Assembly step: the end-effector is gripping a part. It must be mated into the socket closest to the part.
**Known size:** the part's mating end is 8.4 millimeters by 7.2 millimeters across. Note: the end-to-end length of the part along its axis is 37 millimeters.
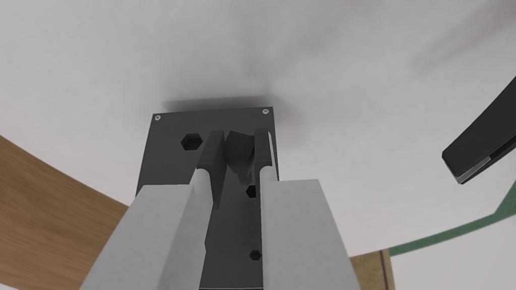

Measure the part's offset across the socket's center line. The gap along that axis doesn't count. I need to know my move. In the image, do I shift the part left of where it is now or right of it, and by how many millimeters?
Right of it, 3.6 mm
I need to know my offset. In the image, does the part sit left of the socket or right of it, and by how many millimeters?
Left of it, 3.6 mm
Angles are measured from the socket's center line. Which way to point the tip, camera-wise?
Toward the camera.
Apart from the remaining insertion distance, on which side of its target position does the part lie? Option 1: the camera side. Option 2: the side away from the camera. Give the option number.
2
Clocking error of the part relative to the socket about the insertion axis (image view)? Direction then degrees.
CW 22 deg
